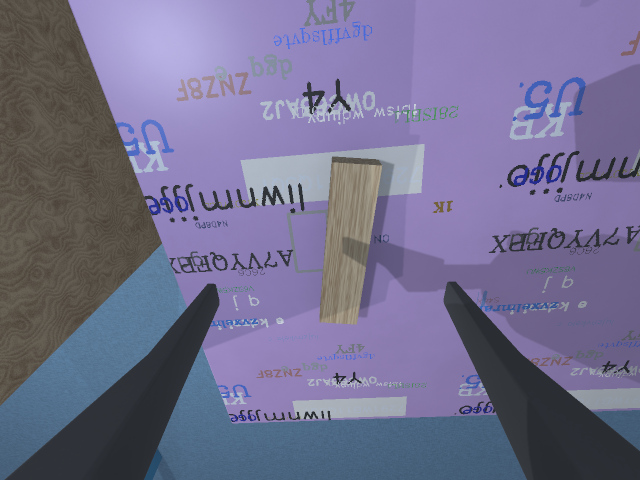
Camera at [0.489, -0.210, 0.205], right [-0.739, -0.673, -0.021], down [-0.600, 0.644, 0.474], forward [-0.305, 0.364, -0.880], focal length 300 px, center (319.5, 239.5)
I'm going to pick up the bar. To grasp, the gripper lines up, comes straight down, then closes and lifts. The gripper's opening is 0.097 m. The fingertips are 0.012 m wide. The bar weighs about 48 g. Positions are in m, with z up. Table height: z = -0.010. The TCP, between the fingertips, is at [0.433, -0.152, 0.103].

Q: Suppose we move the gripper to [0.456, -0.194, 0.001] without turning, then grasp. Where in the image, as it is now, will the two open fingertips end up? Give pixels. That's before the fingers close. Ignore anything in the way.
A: [273, 139] and [422, 135]

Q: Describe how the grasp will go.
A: The fingers miss it, and close on air.
